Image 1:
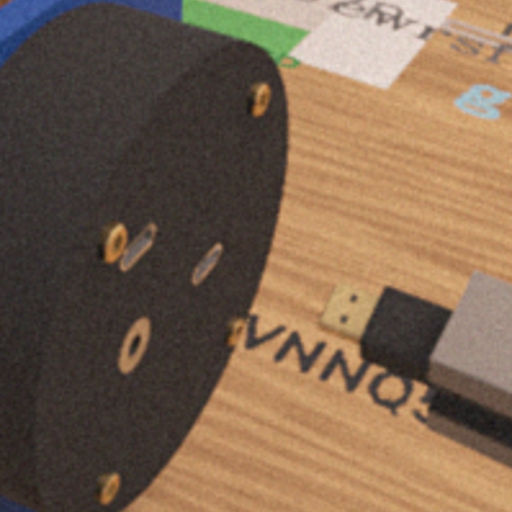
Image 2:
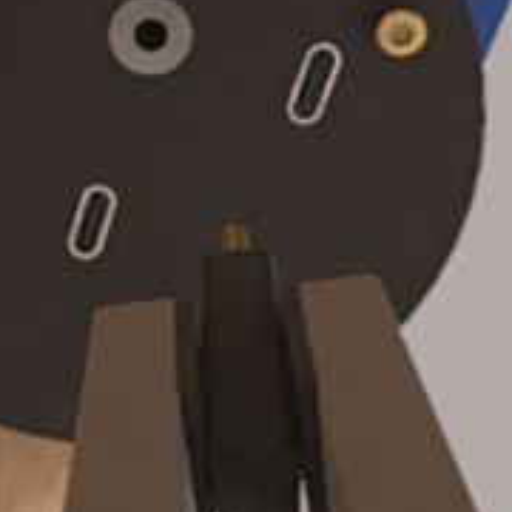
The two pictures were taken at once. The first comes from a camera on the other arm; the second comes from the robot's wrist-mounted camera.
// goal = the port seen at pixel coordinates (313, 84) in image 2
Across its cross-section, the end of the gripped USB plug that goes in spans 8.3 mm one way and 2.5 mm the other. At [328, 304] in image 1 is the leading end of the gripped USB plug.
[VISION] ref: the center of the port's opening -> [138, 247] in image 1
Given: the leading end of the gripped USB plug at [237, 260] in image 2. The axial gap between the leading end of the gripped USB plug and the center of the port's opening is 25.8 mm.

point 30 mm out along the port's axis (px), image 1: [330, 322]
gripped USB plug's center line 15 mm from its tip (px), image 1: [423, 341]
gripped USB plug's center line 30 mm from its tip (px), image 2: [252, 445]
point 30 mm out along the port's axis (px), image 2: [345, 200]
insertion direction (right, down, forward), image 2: [-0.02, -0.50, 0.87]
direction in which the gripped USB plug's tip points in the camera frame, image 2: [-0.02, -0.52, 0.85]
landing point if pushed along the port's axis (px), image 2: [226, 154]
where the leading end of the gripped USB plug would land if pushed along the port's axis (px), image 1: [172, 244]
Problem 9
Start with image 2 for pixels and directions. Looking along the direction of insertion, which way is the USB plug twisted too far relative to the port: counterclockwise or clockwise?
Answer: counterclockwise
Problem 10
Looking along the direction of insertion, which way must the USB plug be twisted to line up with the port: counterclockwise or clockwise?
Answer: clockwise
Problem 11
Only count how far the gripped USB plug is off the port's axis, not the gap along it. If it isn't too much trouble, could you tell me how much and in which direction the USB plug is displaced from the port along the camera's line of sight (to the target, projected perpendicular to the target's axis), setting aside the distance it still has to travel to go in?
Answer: 6.3 mm away from the camera
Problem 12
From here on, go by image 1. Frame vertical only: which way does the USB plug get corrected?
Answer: Toward the bottom
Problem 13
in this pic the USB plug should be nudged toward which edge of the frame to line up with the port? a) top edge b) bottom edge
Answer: b
